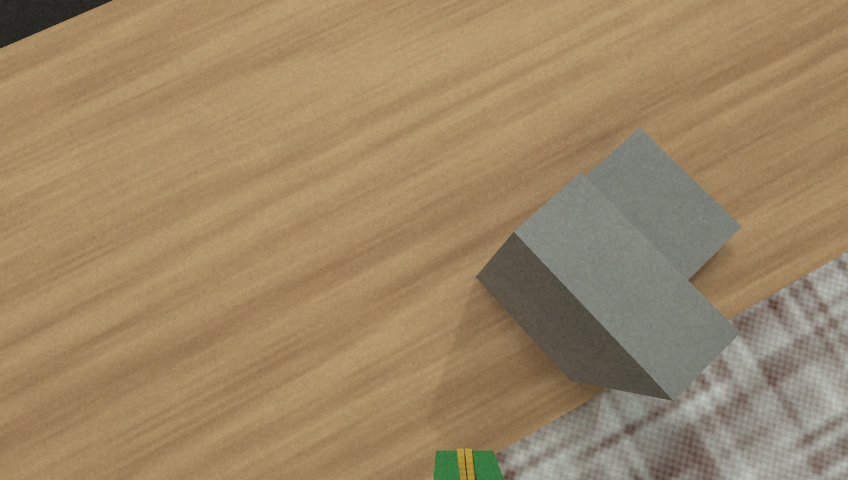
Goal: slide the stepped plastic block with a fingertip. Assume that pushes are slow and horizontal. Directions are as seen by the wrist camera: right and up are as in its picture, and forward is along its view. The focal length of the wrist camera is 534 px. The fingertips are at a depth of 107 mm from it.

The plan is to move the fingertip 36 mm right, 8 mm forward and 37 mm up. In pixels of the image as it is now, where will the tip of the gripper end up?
(628, 275)

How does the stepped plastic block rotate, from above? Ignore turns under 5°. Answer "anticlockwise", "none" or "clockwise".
none

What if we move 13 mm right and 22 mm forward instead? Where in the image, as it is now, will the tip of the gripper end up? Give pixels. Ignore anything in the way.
(508, 426)
